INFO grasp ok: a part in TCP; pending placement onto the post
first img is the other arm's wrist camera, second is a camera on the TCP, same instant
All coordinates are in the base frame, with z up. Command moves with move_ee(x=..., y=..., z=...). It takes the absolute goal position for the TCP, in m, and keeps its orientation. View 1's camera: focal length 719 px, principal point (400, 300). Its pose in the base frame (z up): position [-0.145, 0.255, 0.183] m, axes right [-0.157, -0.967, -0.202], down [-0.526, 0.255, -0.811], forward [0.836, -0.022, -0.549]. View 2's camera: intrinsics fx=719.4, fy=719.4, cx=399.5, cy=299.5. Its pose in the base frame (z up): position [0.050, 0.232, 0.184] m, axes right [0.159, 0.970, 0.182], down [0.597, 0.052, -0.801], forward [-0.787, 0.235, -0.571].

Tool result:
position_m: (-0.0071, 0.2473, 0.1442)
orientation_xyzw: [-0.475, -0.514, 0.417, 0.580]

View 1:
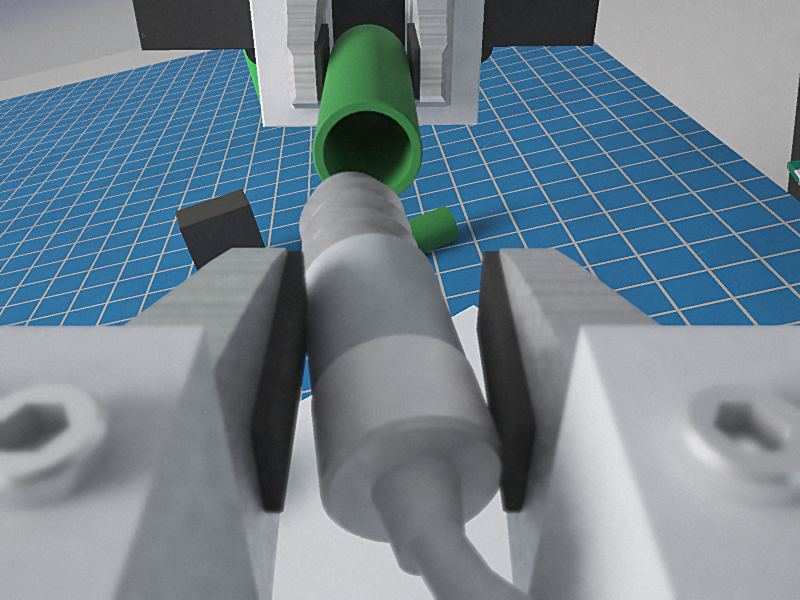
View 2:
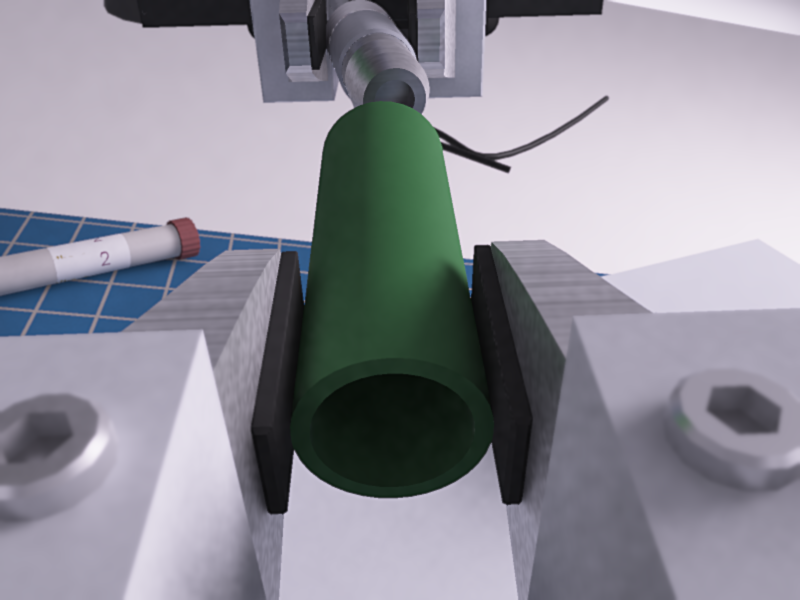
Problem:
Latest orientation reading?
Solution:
[-0.475, -0.514, 0.417, 0.580]
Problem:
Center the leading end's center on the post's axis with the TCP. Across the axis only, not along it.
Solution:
move_ee(x=-0.0073, y=0.2519, z=0.1471)
